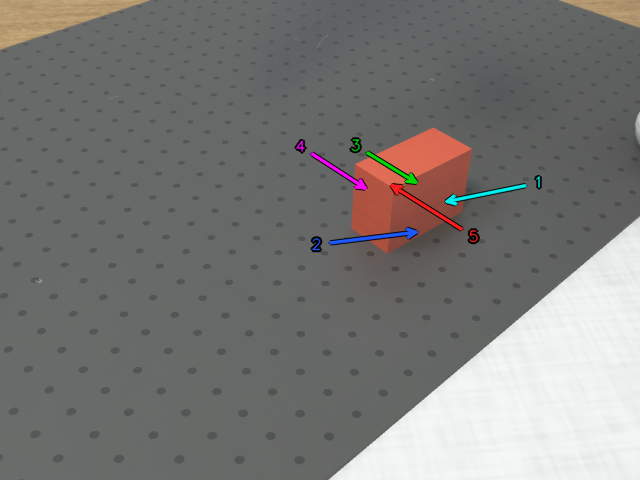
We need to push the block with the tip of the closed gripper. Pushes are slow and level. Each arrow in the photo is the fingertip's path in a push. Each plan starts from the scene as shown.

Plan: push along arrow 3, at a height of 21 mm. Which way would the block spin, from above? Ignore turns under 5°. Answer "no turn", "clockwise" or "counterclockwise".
clockwise

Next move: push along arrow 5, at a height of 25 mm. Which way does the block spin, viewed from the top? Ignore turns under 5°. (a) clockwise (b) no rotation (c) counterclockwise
a
